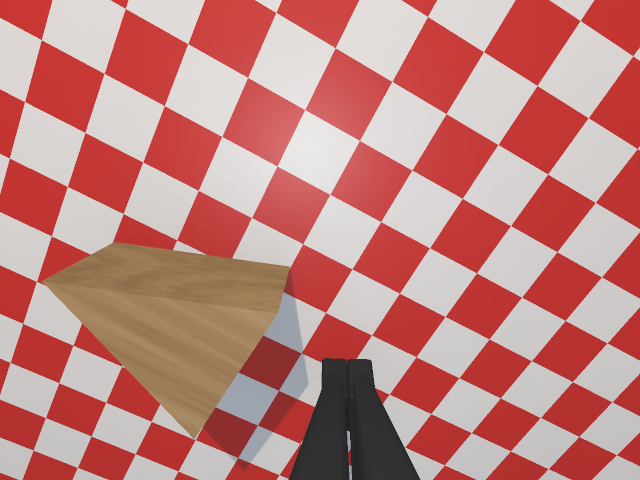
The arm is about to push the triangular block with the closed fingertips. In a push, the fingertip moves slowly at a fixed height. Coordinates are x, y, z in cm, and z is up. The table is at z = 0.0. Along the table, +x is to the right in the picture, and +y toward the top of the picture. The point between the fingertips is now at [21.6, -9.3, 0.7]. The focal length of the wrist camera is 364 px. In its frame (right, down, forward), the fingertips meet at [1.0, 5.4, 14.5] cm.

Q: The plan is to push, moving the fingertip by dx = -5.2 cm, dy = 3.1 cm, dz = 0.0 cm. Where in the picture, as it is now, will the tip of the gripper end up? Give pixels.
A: [209, 305]

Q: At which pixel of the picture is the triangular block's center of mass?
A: [194, 318]

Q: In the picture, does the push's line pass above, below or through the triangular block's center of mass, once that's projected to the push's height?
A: Through it

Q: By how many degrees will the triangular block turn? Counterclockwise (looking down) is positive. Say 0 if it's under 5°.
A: 0

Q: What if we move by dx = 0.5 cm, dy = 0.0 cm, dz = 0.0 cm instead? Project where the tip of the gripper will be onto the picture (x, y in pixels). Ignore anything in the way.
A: [359, 376]
